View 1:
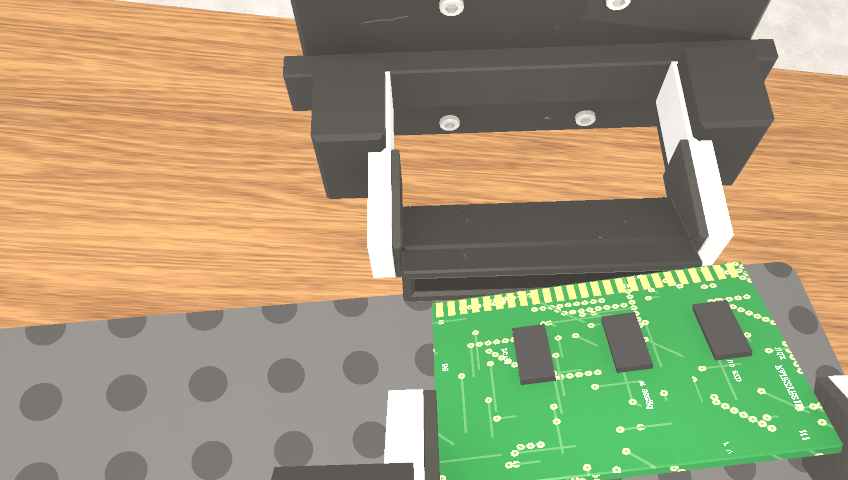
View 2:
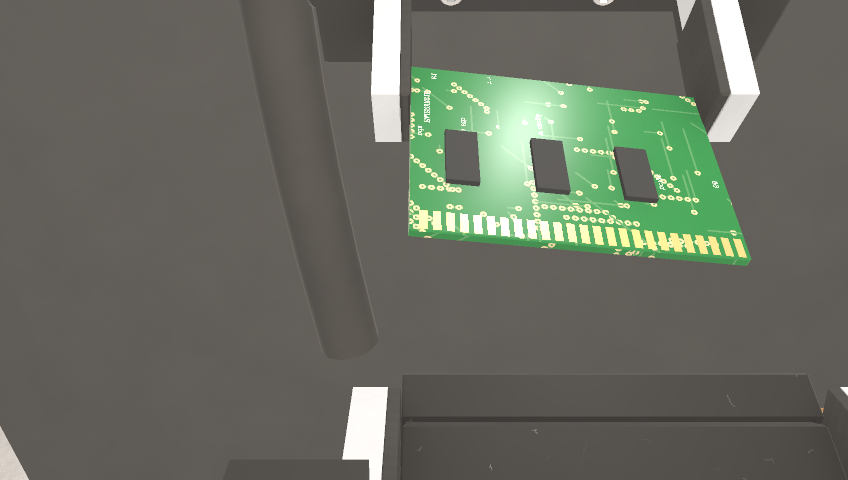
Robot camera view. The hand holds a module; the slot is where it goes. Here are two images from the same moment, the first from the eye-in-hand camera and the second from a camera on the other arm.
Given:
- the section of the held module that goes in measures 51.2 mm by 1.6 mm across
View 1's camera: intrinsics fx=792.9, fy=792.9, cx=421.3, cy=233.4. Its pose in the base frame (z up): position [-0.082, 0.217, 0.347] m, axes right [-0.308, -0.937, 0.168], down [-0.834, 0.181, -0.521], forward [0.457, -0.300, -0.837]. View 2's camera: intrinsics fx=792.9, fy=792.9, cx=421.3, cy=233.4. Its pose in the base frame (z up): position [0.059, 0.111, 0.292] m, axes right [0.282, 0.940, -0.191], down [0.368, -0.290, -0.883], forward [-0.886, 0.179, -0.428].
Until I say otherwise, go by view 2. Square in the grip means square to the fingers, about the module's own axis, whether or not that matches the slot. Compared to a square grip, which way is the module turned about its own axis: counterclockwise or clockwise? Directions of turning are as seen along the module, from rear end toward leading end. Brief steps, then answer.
Across its leading end, its midline runs from (412, 233) to (745, 263)
Square in the fingers, that would run from (411, 248) to (754, 248)
So it's rolled about 8° counterclockwise
Final answer: Counterclockwise
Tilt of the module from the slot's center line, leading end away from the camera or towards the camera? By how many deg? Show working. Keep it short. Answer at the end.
Leading end at (582, 248)
30 mm back along its center line: (559, 114)
If it were straight, that would be at (559, 115)
The difference has a component of 0.4 px towards the camera
At about 4.44 px/mm, that's 0.4 / 4.44 = 0.1 mm
Its rear end leans asin(0.1 / 30) = 0° that way
Final answer: 0°
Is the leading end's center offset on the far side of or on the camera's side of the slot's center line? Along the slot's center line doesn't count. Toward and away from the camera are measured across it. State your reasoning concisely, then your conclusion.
View 2: leading end at (582, 248), slot at (600, 386)
View 1: leading end at (583, 285), slot at (551, 283)
Let g be the gap along the axis, d the offset away from view 2's camera, and s the offset to the right in view 2
s ≈ 0.8 mm
In view 2 it looks 19.8 mm out along the axis: 0.87 g - 0.5 d = 19.8
In view 1 it looks 1.5 mm out along the axis: 0.65 g + 0.67 d - 0.36 s = 1.5
Solving: g = 15.6 mm, d = -12.5 mm
Final answer: Camera's side
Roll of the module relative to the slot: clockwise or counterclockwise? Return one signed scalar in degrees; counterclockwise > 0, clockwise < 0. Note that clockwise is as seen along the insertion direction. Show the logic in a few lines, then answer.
Across its leading end, its midline runs from (412, 233) to (745, 263)
Matched to the slot, that would run from (411, 248) to (754, 248)
So it's rolled about 8° counterclockwise
Final answer: 8
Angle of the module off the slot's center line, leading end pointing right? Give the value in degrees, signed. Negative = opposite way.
0
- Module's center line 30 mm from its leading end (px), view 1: (623, 424)
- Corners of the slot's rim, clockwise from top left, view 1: (413, 281), (690, 272), (687, 284), (414, 294)
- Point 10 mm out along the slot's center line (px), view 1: (559, 317)
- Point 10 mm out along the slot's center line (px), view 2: (591, 328)
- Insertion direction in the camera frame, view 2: [0.00, 0.75, -0.66]
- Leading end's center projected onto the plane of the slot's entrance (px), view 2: (598, 338)
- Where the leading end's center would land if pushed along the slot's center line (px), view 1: (568, 231)
